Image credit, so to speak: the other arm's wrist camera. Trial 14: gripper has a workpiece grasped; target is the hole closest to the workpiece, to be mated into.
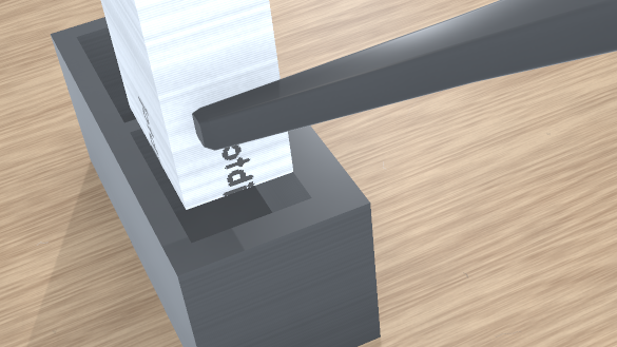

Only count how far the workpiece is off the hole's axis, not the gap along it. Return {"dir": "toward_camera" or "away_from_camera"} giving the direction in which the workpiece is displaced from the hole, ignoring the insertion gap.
{"dir": "toward_camera"}
